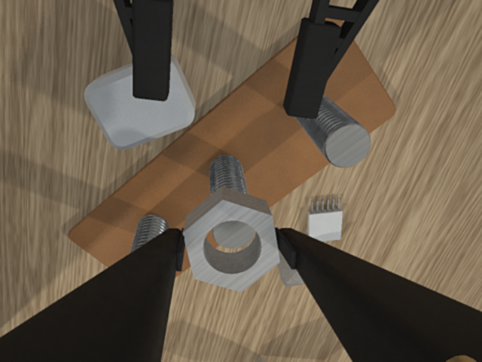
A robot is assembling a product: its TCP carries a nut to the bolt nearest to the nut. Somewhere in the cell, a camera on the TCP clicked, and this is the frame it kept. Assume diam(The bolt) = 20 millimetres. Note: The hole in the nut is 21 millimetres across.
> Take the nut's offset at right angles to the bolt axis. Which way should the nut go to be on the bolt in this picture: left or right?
right
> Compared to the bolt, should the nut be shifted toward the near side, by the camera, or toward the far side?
Toward the far side, 9.1 mm.
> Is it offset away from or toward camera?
Toward
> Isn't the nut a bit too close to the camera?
Yes
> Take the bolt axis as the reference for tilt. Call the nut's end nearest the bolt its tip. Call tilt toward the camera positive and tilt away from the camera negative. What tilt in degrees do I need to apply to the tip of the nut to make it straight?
+10°
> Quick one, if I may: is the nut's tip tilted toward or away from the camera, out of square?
Away
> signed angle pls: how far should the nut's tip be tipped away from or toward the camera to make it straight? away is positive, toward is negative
-10°
